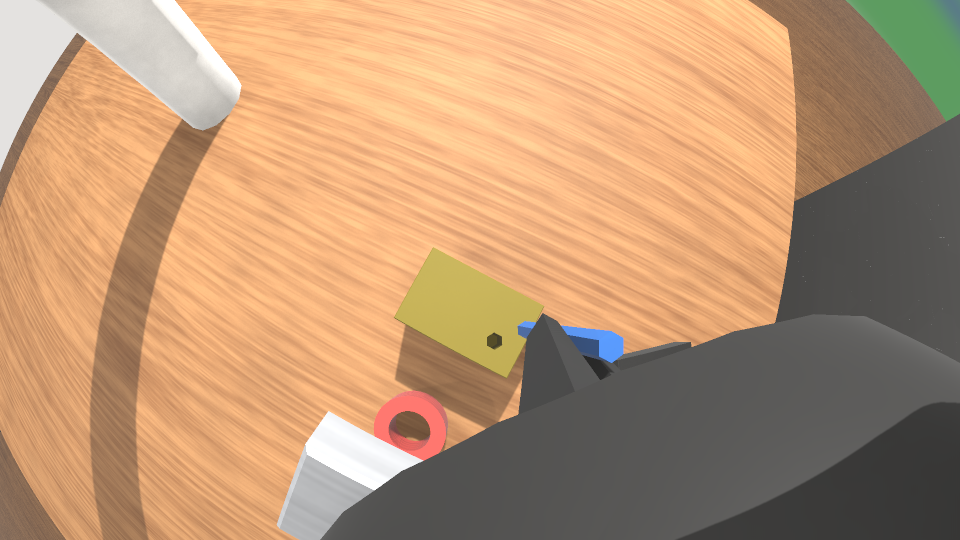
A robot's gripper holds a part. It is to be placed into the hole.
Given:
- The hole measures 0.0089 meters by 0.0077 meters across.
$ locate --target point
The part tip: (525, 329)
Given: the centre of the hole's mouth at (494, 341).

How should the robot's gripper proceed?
Tilt the part's rear end 6 degrees left and 4 degrees up in the image, pivoting on its tip. Shift the part 11.8 mm left and 5.3 mm down in the image. Then guide it straight in.
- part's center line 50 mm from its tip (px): (565, 338)
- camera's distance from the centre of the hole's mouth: 19.1 cm
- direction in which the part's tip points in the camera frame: [-0.14, 0.10, 0.98]
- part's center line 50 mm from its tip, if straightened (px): (548, 326)
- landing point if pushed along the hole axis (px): (517, 330)
